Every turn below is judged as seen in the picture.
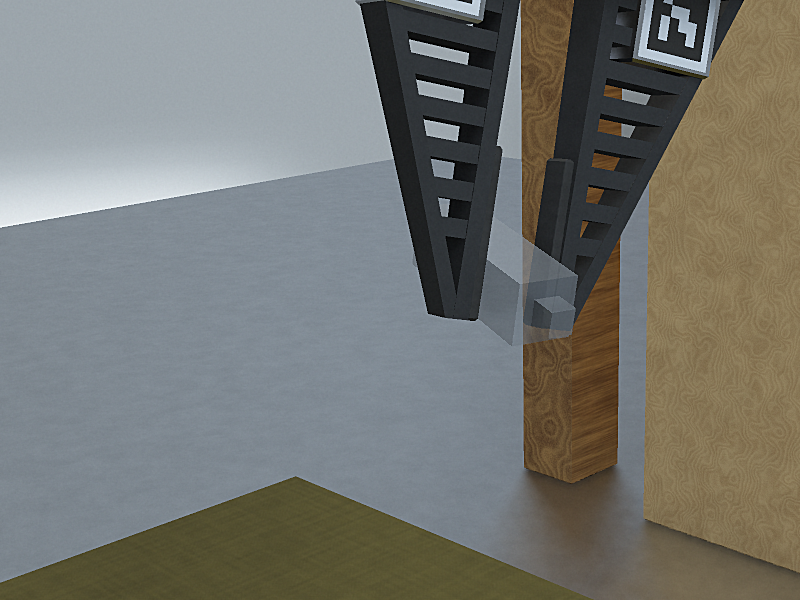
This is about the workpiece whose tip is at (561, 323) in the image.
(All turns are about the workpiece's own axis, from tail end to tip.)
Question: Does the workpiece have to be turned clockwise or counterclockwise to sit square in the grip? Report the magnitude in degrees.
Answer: clockwise, 14°
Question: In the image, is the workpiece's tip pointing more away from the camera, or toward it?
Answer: toward
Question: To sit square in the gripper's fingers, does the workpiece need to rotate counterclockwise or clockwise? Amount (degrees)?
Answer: clockwise, 14°
